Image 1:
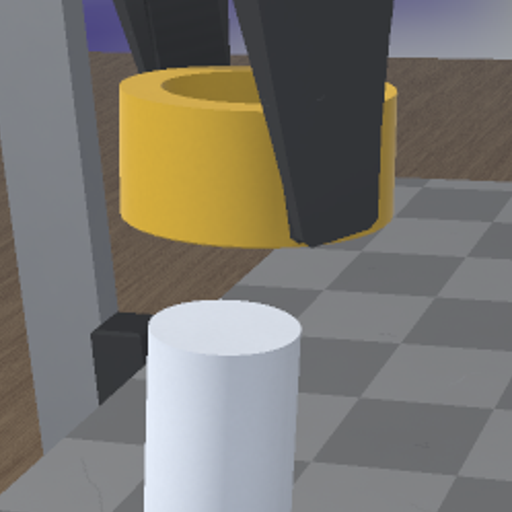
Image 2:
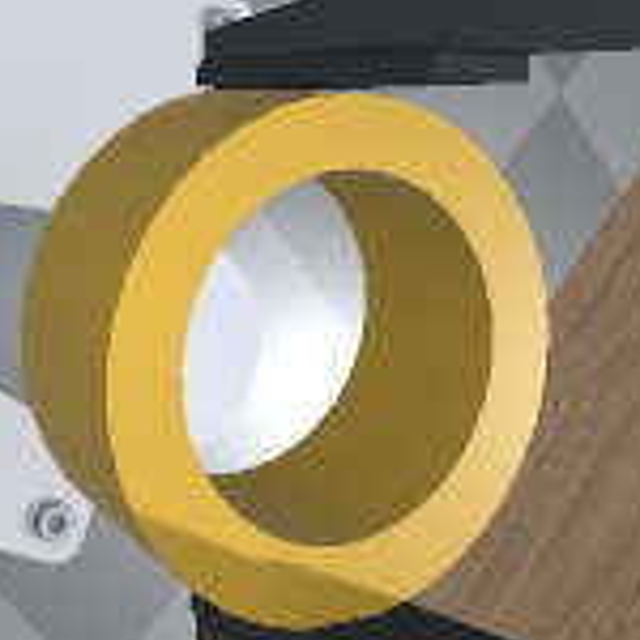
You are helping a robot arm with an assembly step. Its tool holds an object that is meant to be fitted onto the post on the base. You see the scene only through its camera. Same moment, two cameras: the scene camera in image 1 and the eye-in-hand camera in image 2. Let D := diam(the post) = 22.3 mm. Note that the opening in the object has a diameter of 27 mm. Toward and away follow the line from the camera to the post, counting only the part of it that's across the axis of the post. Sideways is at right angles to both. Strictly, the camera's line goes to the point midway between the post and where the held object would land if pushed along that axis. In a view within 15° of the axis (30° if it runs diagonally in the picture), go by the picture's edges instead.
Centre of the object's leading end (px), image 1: [258, 212]
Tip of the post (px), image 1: [225, 326]
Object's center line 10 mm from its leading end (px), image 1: [259, 143]
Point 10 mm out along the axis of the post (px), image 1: [227, 262]
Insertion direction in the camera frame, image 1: [-0.08, 0.96, 0.28]
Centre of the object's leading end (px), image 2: [234, 310]
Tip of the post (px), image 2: [161, 345]
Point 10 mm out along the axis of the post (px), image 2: [205, 360]
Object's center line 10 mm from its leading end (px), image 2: [293, 333]
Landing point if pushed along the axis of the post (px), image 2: [145, 287]
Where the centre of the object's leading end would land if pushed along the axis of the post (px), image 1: [252, 338]

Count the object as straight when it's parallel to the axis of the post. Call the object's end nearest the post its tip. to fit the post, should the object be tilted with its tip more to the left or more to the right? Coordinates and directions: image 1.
left

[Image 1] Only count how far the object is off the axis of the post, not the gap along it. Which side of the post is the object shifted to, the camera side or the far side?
The camera side, 4.3 mm.

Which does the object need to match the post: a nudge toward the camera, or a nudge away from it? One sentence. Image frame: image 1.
It needs a nudge away from the camera.

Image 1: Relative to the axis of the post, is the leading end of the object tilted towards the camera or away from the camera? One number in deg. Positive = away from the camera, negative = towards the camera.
-3

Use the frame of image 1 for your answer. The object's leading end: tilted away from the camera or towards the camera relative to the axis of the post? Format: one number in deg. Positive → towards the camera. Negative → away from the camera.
3

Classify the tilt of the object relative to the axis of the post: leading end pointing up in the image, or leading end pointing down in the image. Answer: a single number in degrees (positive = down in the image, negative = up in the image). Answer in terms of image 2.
-3
